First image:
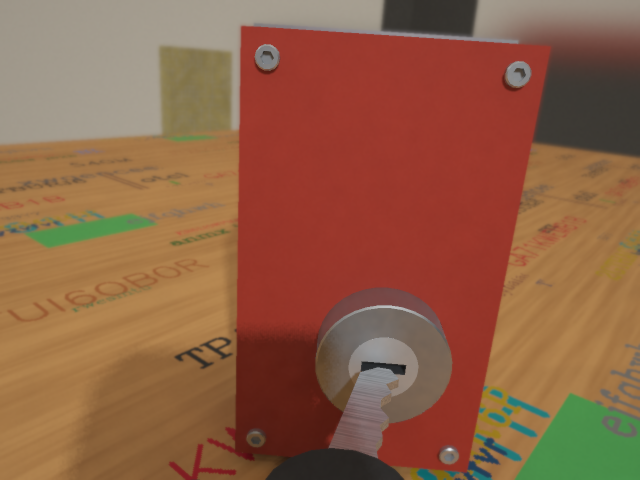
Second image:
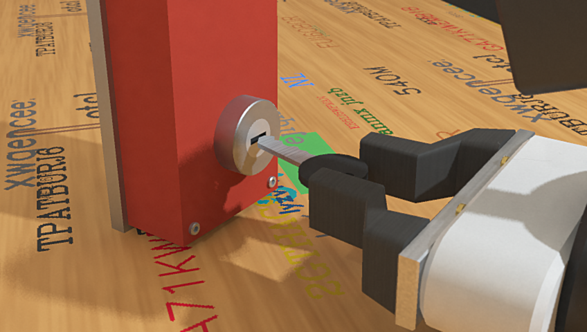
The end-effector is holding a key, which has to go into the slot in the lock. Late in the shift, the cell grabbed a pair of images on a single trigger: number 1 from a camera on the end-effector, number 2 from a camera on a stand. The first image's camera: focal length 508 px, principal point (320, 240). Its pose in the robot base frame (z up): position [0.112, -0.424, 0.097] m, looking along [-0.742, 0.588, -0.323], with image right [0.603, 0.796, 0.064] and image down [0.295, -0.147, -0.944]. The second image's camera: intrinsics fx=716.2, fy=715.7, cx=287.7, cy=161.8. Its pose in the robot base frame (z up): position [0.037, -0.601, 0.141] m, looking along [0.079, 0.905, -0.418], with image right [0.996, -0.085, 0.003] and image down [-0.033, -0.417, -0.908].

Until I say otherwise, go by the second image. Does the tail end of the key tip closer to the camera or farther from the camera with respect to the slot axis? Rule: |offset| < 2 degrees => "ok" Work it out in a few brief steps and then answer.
If it were straight, the key would be seen about 56° from end-on
It's seen about 44° from end-on
Its tail end leans 56 - 44 = 12° closer to the camera, so its tip points farther from the camera
So: Closer

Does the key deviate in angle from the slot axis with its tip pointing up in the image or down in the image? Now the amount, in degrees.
7 degrees up

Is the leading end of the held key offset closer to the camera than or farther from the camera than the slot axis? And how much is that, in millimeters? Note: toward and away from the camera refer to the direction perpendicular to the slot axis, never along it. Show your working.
The second image: tip at (261, 139), slot at (258, 138)
The first image: tip at (383, 372), slot at (383, 368)
Let g be the gap along the axis, d the offset away from the second image's camera, and s the offset downward in the second image
s ≈ 0.0 mm
In the second image it looks 1.4 mm out along the axis: 0.83 g + 0.56 d = 1.4
In the first image it looks 0.0 mm across the axis (right is positive): 0.77 d - 0.64 s = 0.0
Solving: g = 1.7 mm, d = 0.0 mm
So: 0.0 mm

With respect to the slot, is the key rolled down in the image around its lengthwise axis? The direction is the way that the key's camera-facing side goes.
Yes
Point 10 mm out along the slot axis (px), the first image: (386, 396)
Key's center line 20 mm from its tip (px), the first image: (363, 432)
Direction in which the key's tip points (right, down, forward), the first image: [0.29, -0.29, 0.91]
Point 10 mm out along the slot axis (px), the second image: (279, 144)
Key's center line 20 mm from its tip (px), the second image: (297, 155)
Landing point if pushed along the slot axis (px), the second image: (258, 138)
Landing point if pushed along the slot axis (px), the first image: (383, 367)

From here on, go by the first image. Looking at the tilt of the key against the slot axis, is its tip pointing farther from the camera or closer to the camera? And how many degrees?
3 degrees farther

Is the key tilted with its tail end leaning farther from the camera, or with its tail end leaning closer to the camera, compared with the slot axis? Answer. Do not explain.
Closer
